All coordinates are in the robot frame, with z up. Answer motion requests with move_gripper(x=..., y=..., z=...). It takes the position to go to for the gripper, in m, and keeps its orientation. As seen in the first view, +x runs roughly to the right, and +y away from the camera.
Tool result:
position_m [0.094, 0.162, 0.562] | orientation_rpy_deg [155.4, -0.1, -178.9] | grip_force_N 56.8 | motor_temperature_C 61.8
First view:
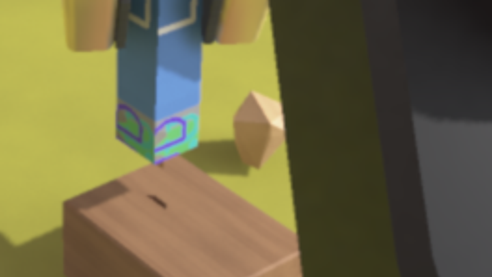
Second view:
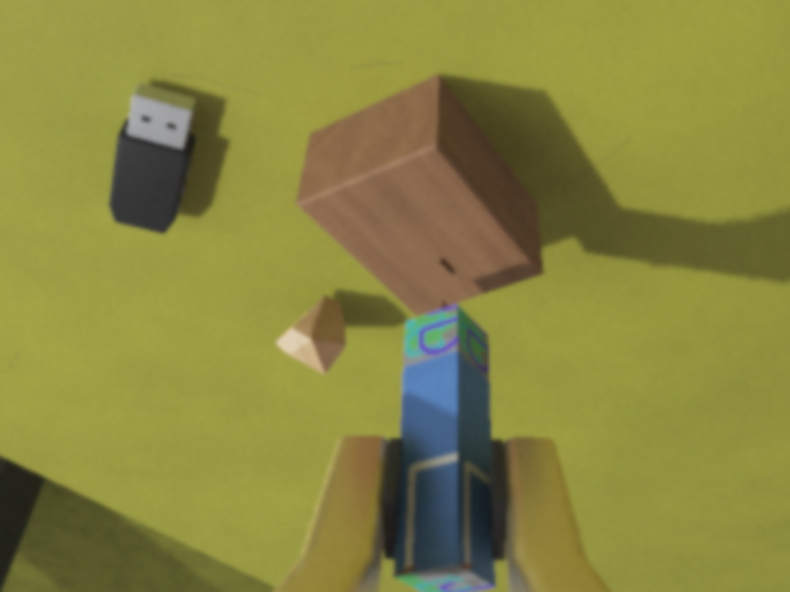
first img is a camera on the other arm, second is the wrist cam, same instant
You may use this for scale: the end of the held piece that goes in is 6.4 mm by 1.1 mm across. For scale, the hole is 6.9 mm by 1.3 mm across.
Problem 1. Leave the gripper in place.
move_gripper(x=0.094, y=0.162, z=0.562)
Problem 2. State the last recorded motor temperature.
61.8 C
